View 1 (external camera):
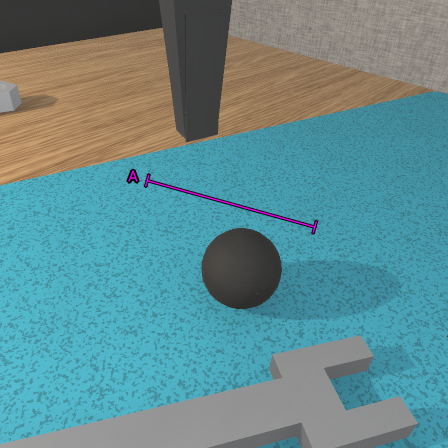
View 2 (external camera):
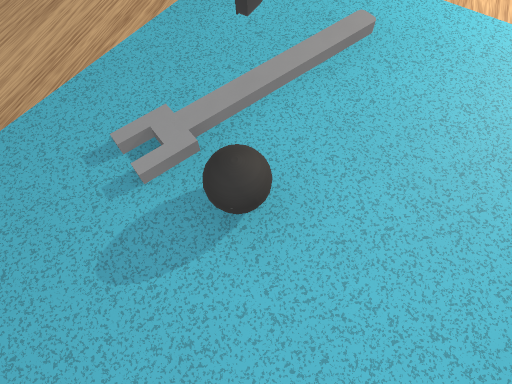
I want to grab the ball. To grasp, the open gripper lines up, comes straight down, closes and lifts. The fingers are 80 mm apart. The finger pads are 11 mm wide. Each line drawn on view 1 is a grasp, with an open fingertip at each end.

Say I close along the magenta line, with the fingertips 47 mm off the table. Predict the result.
The fingers miss it, and close on air.
